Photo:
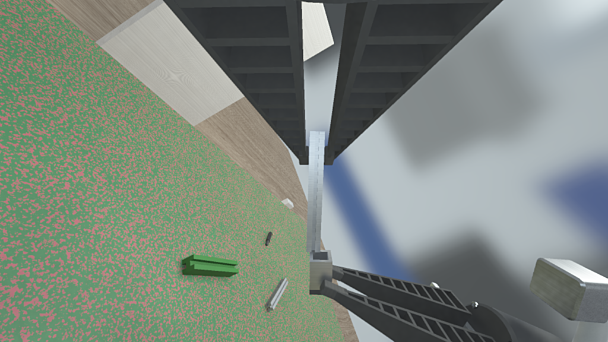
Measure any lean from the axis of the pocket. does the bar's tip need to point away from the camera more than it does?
yes
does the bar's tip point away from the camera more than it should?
no
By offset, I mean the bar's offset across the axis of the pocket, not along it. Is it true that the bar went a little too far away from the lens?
Yes
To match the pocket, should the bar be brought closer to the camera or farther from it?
Closer
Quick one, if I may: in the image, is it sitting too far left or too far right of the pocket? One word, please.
left
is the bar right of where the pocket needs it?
no
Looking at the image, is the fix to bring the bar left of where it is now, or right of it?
The fix is to bring it right.
